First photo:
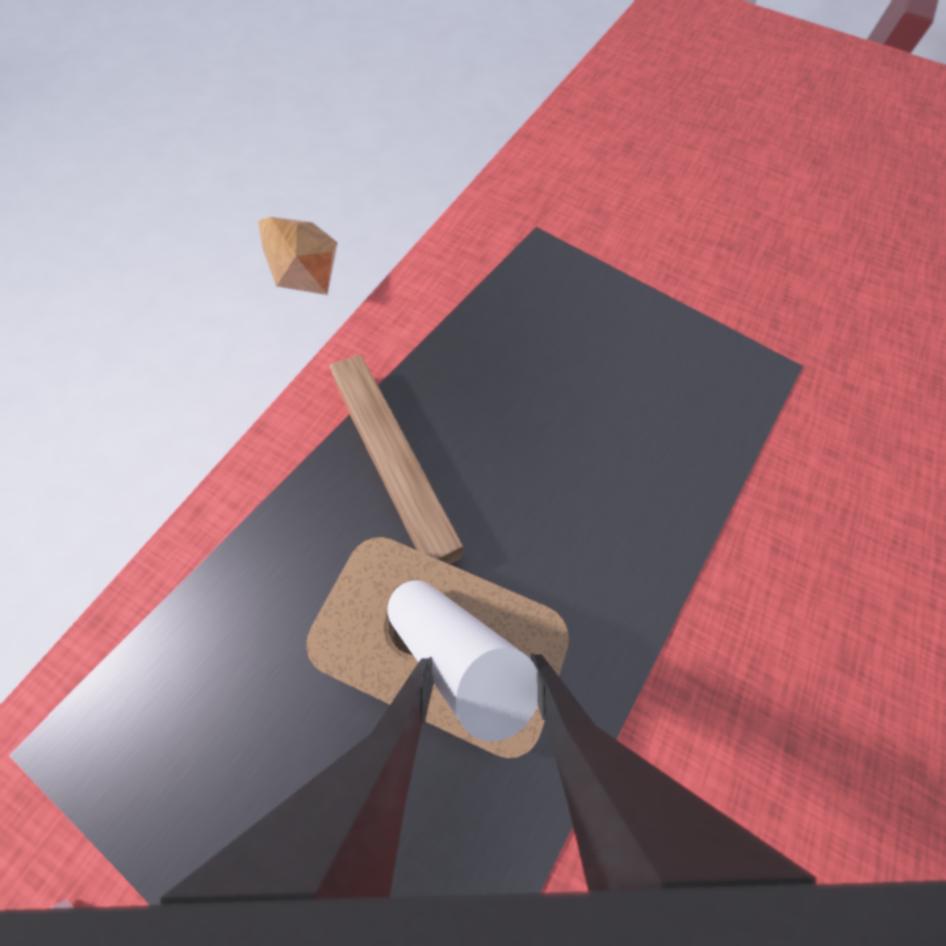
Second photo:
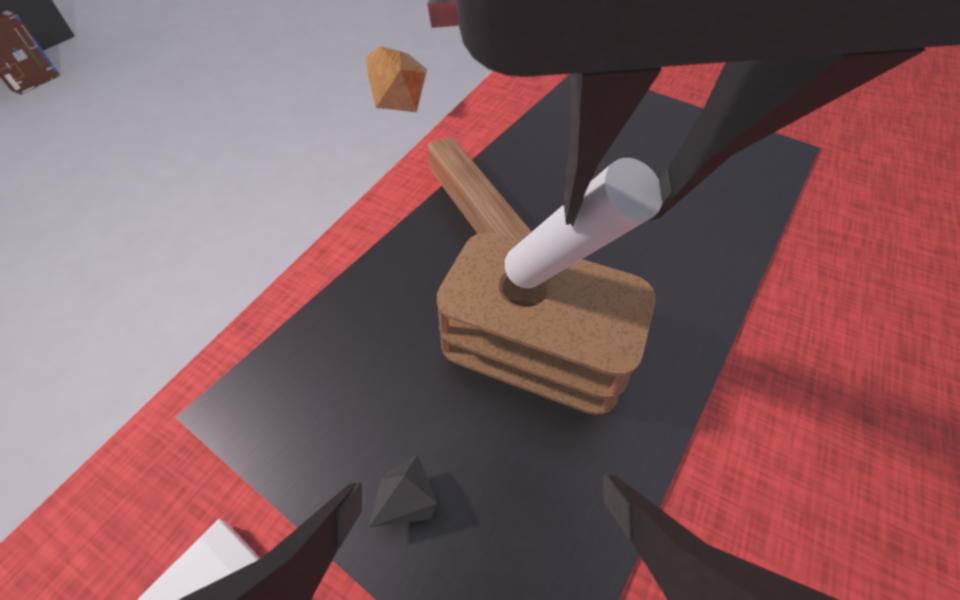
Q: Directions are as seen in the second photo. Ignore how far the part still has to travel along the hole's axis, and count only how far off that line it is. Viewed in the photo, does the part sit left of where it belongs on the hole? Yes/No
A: Yes

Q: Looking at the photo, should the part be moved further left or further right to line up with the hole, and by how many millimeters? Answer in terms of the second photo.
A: Further right, 1.4 mm

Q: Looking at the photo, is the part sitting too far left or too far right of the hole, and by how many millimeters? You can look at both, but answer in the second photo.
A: Too far left, 1.4 mm

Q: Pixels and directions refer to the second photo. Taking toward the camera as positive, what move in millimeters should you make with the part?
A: 5.8 mm

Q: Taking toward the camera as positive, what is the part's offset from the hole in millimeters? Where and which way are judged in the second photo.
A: -5.8 mm

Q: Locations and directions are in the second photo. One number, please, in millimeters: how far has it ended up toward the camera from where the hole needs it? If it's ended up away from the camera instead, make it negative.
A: -5.8 mm

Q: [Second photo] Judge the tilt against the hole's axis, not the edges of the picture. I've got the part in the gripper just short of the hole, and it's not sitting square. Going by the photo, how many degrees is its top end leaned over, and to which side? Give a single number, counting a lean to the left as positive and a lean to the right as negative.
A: -21°

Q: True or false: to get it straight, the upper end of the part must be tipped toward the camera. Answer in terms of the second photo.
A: False
